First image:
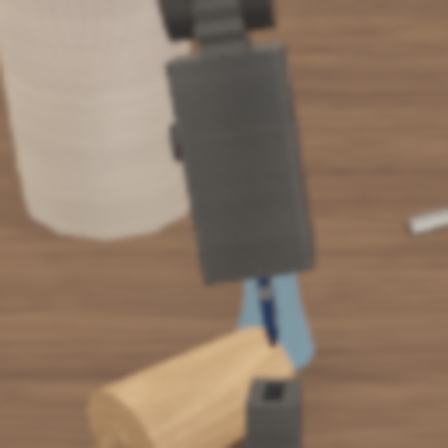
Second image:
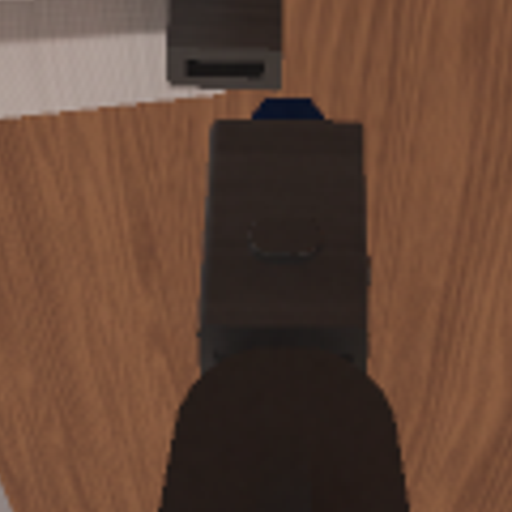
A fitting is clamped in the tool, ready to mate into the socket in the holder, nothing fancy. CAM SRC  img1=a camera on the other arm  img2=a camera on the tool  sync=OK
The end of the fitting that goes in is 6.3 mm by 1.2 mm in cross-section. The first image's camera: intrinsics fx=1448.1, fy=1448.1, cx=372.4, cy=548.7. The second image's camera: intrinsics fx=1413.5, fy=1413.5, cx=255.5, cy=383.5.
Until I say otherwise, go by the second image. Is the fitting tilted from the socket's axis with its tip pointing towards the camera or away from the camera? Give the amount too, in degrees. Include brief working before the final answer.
Tip at (288, 101)
20 mm back along its center line: (284, 272)
If it were straight, that would be at (283, 291)
The difference has a component of 17.0 px towards the camera
At about 6.52 px/mm, that's 17.0 / 6.52 = 2.6 mm
Its rear end leans asin(2.6 / 20) = 7° that way, so its tip points away from the camera
Answer: 7° away
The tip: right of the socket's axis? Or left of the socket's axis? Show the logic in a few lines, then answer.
Tip at (288, 101), socket at (224, 69)
Gap along the axis ≈ 3.7 mm
Pushed straight in, it lands at (288, 69)
Its miss has a component of 64.3 px right
Scale that way ≈ 10.99 px/mm
Offset = 64.3 / 10.99 = 5.9 mm
Answer: Right
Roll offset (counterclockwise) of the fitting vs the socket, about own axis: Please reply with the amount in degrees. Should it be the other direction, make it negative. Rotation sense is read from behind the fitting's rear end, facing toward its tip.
1
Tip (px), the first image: (274, 342)
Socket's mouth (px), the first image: (273, 391)
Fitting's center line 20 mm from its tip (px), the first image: (243, 154)
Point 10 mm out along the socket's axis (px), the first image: (271, 297)
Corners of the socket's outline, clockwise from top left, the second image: (184, 60), (263, 62), (263, 78), (185, 75)
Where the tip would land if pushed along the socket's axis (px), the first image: (275, 376)
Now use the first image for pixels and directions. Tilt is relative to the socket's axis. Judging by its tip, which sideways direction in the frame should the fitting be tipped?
Left
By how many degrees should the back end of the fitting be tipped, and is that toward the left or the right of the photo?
7°, toward the right.
